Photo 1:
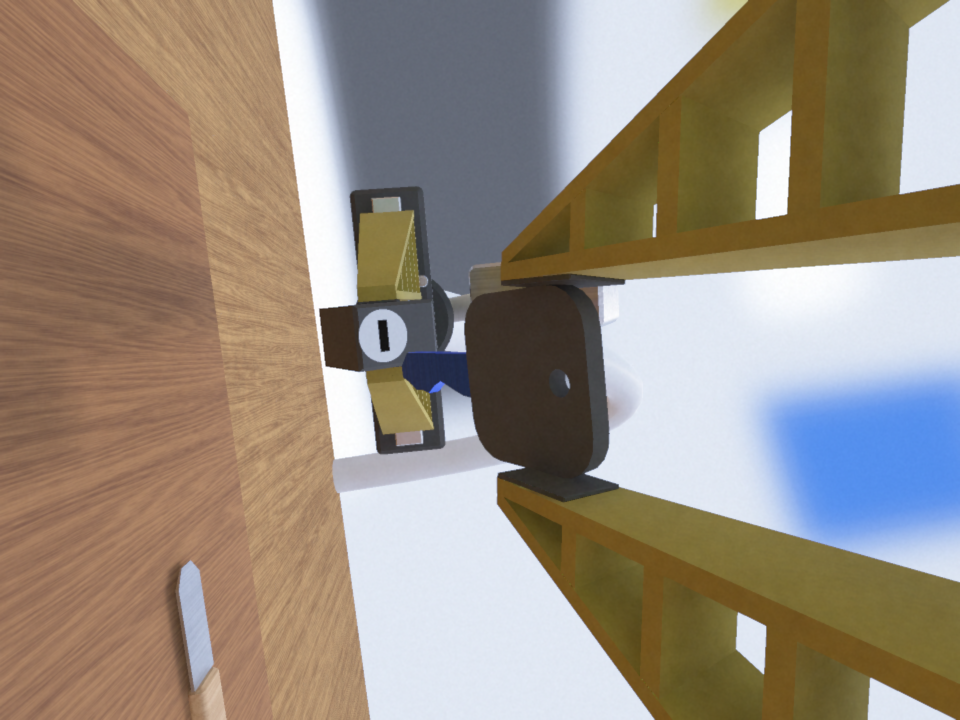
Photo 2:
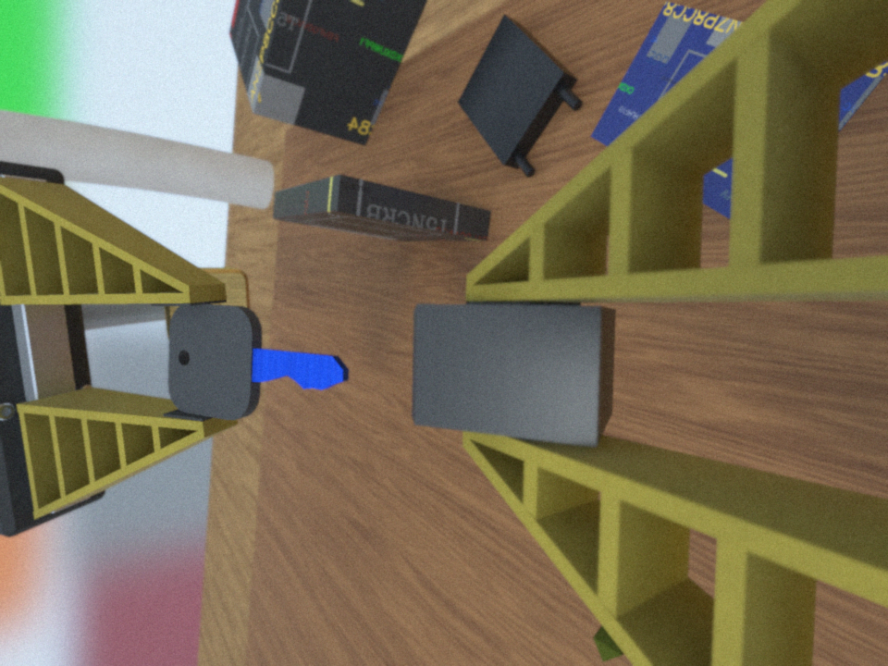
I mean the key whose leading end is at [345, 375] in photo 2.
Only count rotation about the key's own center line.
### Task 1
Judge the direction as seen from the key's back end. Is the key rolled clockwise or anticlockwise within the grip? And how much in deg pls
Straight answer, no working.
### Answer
7 degrees anticlockwise

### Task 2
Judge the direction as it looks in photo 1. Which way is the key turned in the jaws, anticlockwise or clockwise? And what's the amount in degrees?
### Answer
7 degrees anticlockwise
